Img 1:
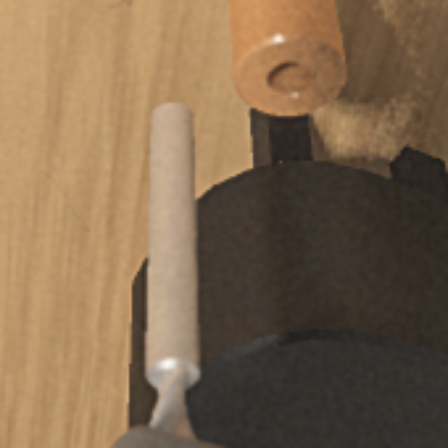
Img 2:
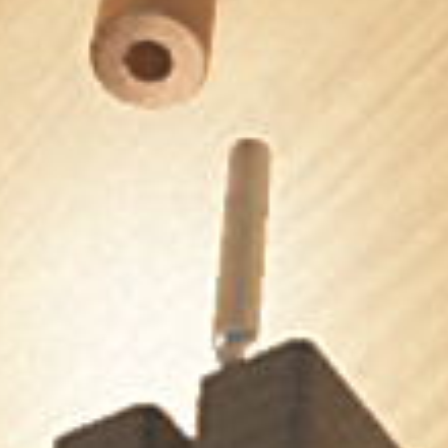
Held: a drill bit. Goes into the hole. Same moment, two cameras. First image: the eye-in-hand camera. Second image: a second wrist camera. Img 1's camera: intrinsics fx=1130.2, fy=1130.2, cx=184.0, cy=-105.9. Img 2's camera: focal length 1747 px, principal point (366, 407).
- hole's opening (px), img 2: (148, 61)
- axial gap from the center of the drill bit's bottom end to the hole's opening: 4.5 mm
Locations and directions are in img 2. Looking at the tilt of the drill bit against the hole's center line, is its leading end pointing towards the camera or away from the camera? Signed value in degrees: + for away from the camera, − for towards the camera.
0
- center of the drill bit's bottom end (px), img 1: (172, 114)
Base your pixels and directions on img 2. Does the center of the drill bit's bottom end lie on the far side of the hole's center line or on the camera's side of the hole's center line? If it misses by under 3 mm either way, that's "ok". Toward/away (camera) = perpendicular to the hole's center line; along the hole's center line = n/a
far side
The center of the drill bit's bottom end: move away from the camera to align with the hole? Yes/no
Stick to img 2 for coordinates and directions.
no
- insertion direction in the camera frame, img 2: [0.00, -0.70, 0.71]
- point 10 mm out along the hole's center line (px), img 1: (300, 166)
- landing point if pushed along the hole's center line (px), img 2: (253, 122)
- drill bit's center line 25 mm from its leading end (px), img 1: (172, 386)
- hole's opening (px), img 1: (290, 79)
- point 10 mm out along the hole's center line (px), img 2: (137, 130)
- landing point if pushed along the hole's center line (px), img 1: (172, 77)
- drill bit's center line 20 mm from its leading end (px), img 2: (237, 306)
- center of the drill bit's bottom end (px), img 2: (250, 152)
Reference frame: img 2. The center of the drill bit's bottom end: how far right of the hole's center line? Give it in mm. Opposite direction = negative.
+9.5
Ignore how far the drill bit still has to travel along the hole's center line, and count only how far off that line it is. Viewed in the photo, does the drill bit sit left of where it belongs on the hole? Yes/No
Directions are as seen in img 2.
No
